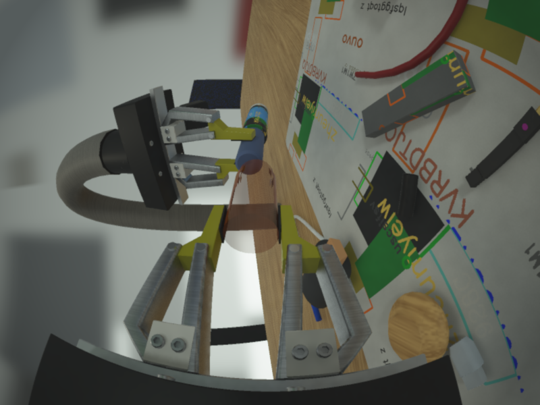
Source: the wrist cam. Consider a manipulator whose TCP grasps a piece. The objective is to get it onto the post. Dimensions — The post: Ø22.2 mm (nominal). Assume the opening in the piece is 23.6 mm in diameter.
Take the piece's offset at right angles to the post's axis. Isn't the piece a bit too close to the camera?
No

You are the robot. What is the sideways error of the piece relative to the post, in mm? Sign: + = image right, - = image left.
+7.2 mm

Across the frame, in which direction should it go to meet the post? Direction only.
left
